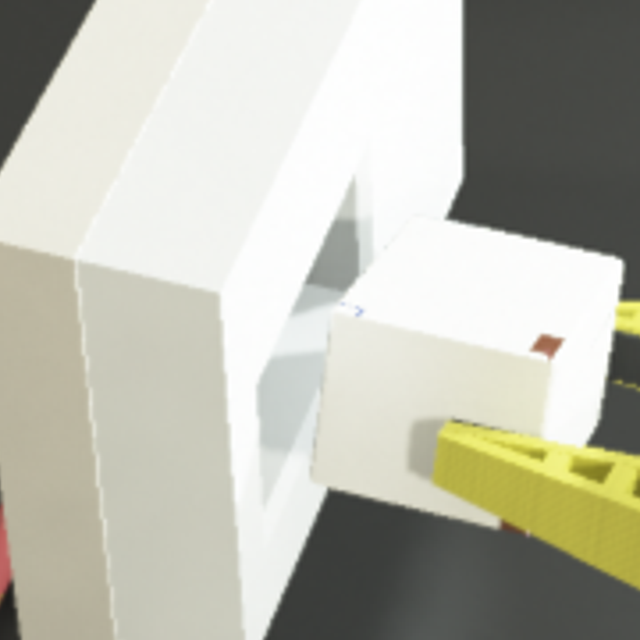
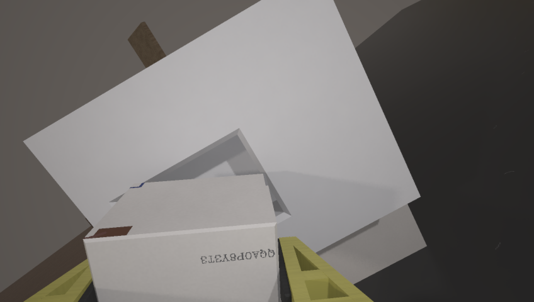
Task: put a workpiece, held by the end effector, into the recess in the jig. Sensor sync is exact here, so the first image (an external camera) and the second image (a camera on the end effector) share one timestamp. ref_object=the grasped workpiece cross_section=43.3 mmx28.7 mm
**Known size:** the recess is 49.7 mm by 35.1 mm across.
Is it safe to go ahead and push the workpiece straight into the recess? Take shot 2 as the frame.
No. Roll the workpiece 26 degrees counterclockwise, as seen from its back end. Then guide it straight in.
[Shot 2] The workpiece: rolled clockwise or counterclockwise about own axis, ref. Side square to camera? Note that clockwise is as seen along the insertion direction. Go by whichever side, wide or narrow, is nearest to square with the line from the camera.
Counterclockwise
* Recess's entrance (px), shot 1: (318, 339)
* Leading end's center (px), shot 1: (361, 343)
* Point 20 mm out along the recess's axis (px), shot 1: (440, 367)
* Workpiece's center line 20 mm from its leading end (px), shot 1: (483, 372)
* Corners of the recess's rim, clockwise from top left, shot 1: (367, 151), (371, 298), (268, 531), (260, 384)
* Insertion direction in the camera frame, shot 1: [-0.96, -0.20, 0.17]
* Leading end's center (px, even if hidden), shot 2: (205, 216)
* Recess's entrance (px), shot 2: (203, 209)
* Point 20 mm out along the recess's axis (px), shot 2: (195, 238)
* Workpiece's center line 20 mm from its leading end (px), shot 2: (197, 249)
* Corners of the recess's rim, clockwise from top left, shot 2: (116, 204), (237, 135), (284, 214), (172, 275)
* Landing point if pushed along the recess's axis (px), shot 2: (207, 208)
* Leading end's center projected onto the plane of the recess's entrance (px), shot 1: (321, 334)
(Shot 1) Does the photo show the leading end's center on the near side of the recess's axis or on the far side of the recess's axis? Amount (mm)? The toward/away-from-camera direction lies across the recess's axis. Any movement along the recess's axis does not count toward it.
1.3 mm to the far side
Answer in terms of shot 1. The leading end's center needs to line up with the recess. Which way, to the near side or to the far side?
Near side
